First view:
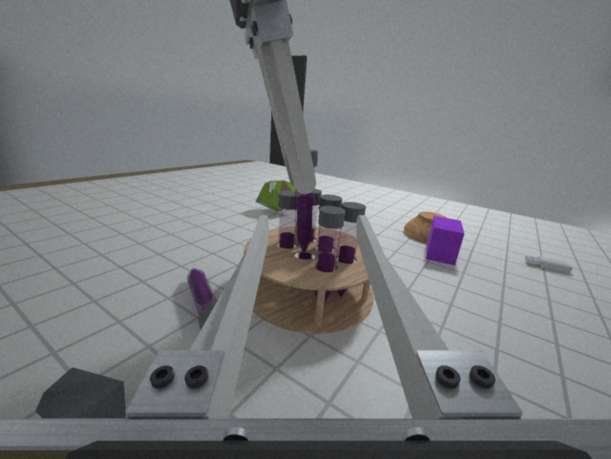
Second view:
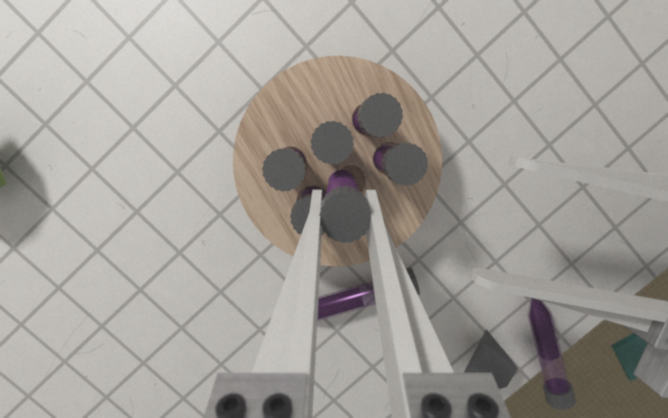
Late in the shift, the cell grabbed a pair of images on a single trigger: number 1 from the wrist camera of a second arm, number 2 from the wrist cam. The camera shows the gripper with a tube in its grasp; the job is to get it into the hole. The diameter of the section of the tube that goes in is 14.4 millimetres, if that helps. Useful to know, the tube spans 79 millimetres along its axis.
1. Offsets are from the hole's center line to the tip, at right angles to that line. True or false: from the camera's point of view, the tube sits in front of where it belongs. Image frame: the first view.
False
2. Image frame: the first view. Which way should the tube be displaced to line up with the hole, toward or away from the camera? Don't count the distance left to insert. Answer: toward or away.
toward
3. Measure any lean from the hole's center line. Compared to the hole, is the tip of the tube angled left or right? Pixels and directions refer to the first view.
Right.
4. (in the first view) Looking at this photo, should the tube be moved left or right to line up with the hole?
It should be moved right.
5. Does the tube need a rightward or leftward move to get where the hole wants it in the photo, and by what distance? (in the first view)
Rightward, 0.9 mm
